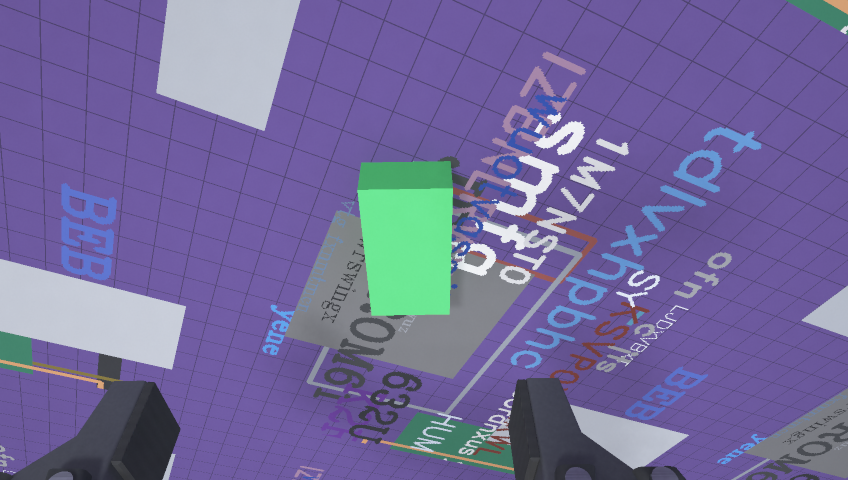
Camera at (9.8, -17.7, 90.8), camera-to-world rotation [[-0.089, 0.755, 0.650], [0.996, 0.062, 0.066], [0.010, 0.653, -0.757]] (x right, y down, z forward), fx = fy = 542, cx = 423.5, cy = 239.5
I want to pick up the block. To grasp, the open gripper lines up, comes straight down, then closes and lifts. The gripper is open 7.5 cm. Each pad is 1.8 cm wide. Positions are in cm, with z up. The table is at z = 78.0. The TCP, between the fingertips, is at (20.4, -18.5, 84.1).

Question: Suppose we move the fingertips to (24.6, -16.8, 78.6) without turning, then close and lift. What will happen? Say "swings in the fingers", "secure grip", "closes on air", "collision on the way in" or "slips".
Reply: closes on air
